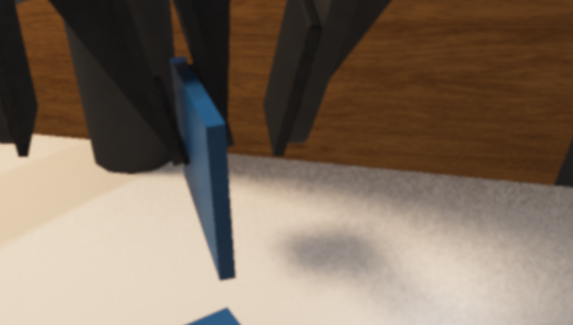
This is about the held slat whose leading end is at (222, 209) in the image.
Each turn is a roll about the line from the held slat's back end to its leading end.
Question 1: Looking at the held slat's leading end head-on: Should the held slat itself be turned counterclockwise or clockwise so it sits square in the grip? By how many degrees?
11.3 degrees counterclockwise
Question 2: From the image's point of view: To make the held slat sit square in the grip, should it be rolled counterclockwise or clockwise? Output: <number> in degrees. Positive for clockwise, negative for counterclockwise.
-11.3
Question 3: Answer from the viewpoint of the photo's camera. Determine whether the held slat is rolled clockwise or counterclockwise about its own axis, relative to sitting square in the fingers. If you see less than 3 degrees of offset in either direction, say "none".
Clockwise
